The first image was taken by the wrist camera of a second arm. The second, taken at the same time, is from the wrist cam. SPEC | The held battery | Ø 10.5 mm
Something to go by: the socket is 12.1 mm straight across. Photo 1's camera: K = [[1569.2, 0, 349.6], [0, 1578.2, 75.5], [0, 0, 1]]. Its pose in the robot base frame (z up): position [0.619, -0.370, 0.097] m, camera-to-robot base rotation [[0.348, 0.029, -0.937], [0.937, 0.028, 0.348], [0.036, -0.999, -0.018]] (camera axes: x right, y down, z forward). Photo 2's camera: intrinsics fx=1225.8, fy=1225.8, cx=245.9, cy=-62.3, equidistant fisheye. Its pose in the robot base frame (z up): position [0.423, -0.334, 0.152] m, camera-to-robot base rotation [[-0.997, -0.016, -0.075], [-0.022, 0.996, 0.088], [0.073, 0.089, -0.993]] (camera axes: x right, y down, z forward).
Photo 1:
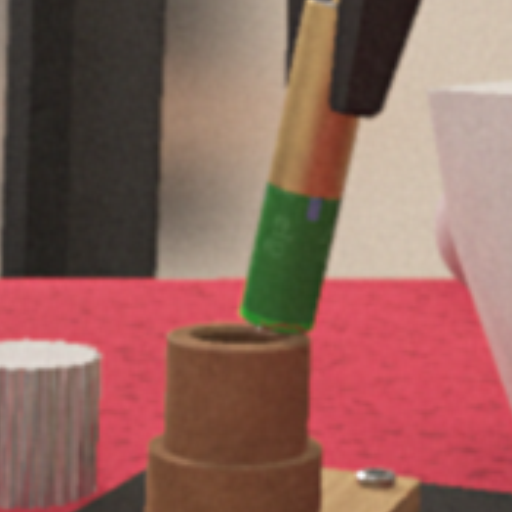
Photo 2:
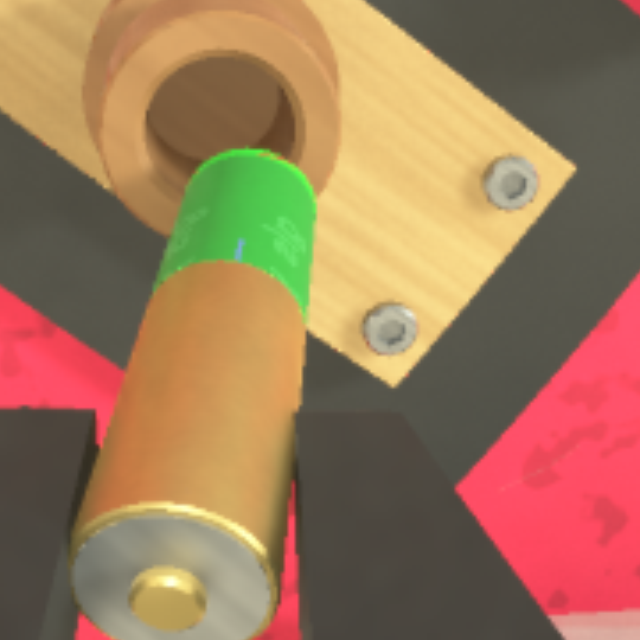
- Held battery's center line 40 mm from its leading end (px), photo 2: (181, 538)
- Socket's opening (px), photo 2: (220, 133)
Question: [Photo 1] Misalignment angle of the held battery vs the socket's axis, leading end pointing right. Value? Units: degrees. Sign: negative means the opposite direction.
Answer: -10.1
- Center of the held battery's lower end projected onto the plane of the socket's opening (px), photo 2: (249, 203)
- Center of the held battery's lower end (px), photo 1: (275, 322)
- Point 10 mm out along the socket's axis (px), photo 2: (227, 167)
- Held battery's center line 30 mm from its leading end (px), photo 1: (323, 108)
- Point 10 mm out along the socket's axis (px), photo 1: (242, 259)
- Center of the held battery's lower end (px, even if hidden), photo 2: (250, 207)
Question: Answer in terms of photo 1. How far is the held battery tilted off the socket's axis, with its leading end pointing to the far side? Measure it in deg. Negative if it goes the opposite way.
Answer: 6.4
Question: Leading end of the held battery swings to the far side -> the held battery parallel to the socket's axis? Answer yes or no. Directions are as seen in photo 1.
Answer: No
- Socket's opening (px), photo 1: (239, 334)
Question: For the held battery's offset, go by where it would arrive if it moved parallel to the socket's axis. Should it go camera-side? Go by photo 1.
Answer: Yes.
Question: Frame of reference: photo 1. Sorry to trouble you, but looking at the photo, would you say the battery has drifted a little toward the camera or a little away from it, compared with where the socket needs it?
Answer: away
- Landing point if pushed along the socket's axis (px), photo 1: (275, 330)
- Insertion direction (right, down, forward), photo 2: [-0.07, -0.09, 0.99]
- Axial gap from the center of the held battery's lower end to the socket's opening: 1.1 mm
